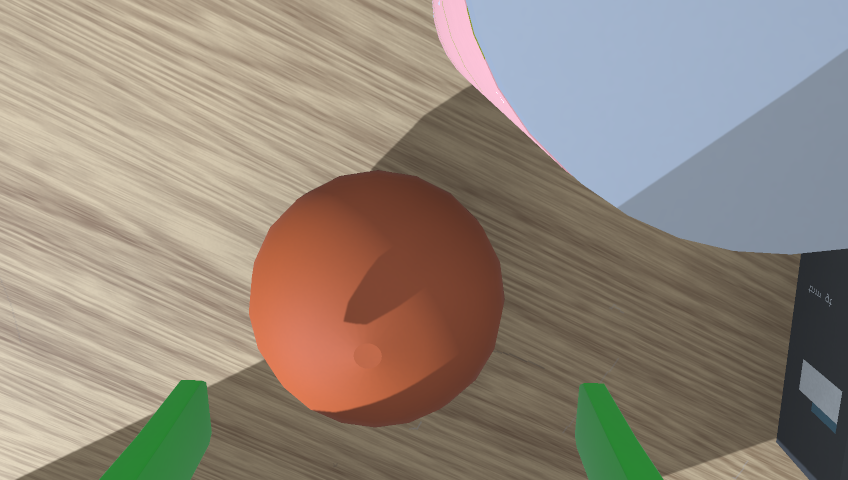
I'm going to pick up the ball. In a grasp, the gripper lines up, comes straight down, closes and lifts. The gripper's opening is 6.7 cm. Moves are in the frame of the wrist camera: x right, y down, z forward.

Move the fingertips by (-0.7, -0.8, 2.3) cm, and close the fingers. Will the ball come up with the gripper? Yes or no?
No

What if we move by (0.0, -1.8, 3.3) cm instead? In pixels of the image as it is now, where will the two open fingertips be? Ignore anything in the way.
(257, 294) and (542, 296)

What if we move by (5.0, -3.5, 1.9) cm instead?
(473, 216) and (788, 219)

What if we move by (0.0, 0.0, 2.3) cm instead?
(245, 380) and (552, 382)

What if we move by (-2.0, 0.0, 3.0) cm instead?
(168, 373) and (460, 375)

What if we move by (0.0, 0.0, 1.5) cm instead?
(234, 388) and (559, 390)

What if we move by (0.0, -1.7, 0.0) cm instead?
(209, 314) and (577, 317)

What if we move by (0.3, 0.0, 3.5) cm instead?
(273, 368) and (555, 370)
